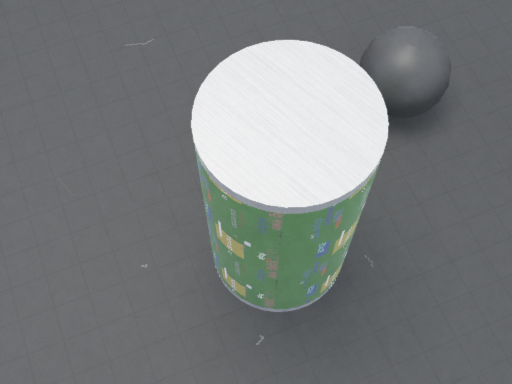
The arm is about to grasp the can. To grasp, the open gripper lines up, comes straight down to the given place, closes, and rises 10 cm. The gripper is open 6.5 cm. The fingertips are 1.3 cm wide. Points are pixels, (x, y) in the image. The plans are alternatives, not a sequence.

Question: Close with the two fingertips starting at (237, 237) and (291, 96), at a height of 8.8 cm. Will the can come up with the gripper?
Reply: No

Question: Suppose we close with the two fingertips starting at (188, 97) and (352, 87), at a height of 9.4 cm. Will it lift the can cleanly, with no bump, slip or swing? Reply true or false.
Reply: false
